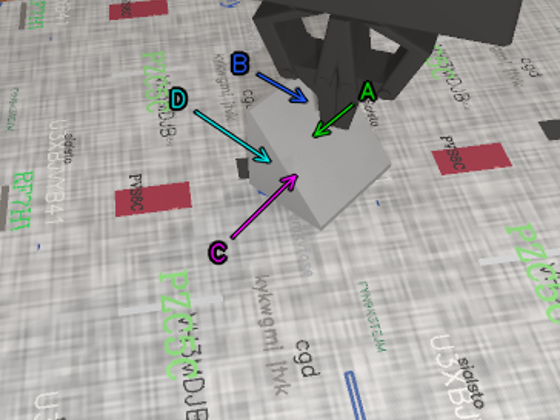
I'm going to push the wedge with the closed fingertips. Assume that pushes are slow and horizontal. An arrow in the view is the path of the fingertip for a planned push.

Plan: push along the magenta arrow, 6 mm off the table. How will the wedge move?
It slides along with almost no turn.
